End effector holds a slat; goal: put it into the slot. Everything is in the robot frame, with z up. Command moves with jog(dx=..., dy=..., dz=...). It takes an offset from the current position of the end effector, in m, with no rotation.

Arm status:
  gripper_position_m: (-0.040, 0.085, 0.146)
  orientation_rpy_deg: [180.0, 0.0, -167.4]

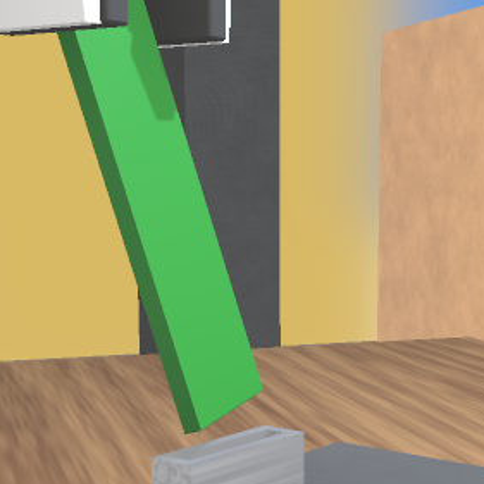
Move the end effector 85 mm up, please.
jog(dx=0.000, dy=0.000, dz=0.085)
